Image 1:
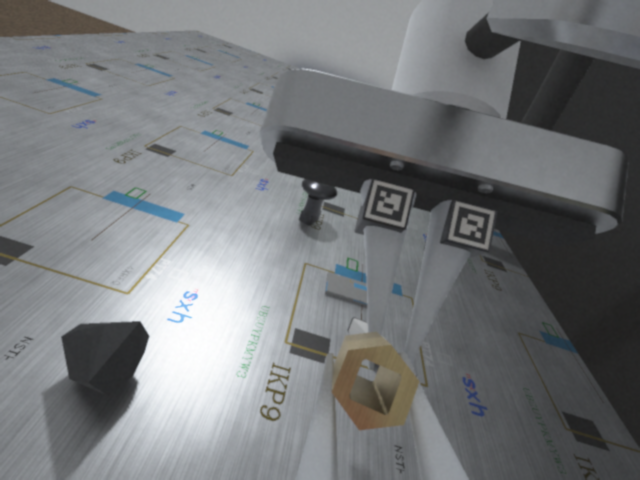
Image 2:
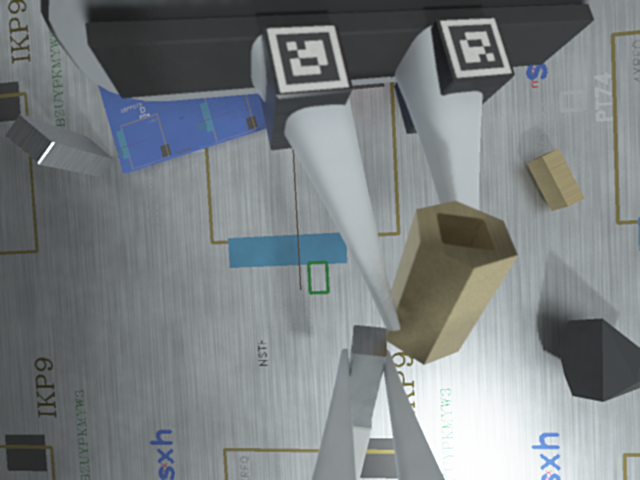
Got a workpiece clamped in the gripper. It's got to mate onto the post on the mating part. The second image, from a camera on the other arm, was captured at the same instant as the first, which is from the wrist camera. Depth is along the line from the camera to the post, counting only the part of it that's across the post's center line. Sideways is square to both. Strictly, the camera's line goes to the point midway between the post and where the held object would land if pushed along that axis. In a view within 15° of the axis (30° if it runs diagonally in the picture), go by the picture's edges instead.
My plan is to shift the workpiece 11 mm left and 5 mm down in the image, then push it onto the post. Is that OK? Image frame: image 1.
No. That move goes the wrong way. Swing the workpiece's back end 3° right and 2° down in the image, pivoting on its leading end. Shift the workpiece 11 mm right and 5 mm down in the image. Then push it straight on.
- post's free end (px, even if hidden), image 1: [394, 371]
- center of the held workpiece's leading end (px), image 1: [364, 361]
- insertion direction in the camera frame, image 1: [0.00, 0.12, 0.99]
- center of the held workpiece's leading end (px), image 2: [420, 329]
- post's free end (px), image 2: [369, 340]
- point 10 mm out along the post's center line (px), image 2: [373, 318]
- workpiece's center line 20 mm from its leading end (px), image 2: [442, 278]
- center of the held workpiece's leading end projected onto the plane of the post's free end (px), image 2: [414, 346]
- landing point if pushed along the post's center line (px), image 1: [362, 356]
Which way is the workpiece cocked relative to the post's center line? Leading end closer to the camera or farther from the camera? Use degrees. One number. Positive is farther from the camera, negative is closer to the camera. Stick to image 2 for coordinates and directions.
0
